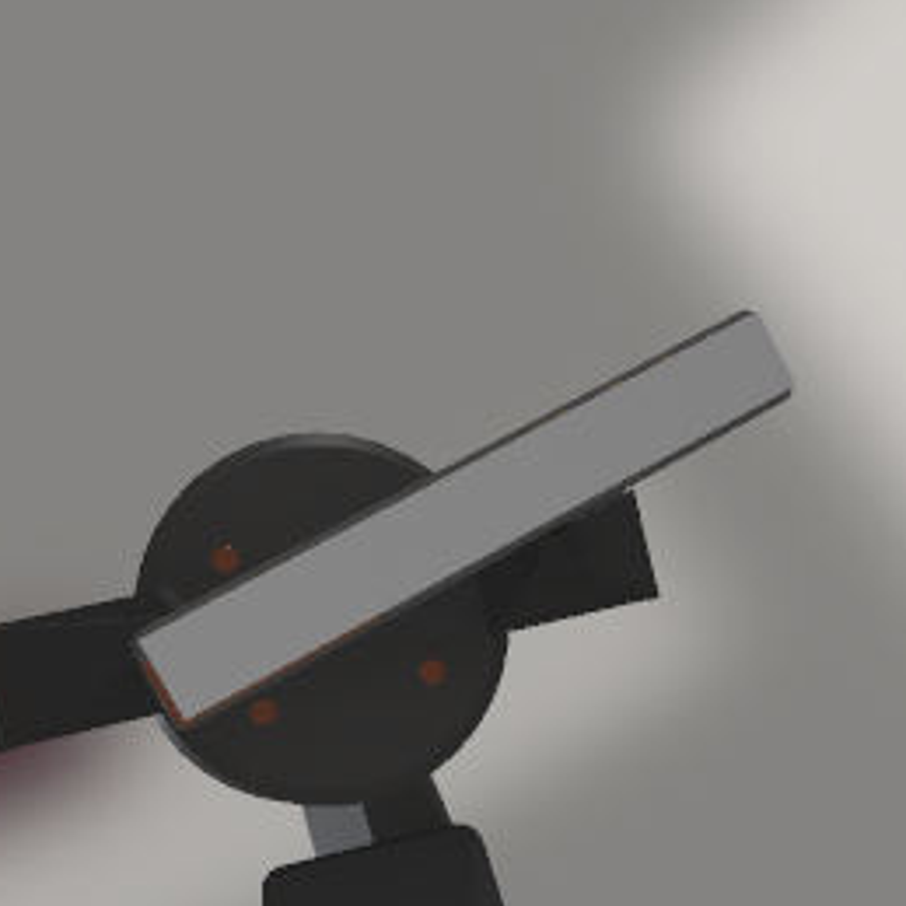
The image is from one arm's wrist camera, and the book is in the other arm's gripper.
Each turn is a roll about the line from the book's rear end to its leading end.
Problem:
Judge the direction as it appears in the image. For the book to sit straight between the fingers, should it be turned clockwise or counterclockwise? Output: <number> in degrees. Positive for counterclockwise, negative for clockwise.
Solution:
-16
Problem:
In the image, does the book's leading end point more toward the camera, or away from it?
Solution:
Toward
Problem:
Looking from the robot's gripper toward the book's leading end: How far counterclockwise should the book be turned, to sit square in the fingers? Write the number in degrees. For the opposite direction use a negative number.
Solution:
+16
